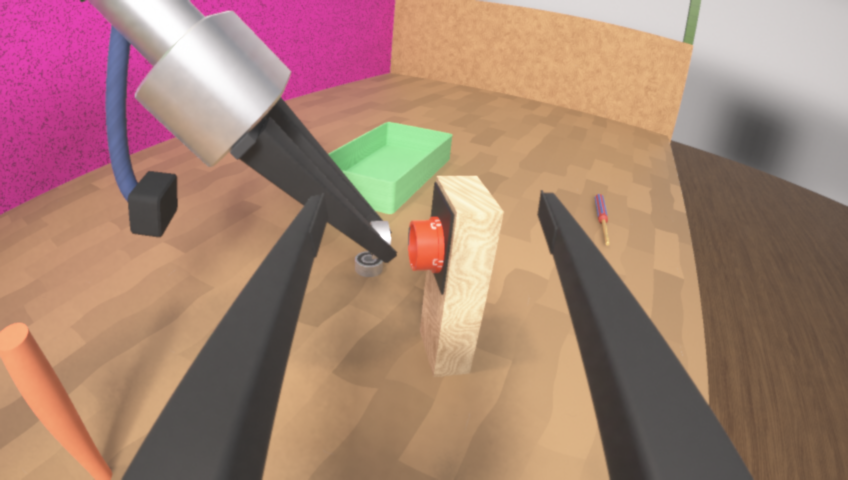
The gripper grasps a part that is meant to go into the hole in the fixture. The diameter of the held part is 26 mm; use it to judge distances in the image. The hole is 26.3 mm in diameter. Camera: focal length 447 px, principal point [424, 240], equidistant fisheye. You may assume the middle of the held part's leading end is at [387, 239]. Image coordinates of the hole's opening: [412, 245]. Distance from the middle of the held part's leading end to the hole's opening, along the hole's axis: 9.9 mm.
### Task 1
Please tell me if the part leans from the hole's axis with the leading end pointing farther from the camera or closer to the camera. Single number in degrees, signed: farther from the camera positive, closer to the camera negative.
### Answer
-1

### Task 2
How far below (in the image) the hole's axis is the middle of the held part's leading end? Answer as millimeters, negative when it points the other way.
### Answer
-4.7

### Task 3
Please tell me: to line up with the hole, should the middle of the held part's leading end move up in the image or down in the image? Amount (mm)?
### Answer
Down, 4.7 mm

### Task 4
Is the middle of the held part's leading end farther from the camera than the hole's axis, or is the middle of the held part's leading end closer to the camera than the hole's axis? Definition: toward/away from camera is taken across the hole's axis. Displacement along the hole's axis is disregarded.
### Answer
Farther

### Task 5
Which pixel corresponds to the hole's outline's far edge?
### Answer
[408, 245]

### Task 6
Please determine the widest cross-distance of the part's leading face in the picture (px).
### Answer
37 px

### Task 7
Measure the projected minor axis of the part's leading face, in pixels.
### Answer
5 px

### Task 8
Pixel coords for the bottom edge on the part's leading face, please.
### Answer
[388, 257]

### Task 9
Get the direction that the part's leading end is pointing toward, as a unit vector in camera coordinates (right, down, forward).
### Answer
[0.98, -0.05, 0.21]

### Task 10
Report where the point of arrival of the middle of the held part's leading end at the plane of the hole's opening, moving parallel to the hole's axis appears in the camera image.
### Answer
[401, 238]
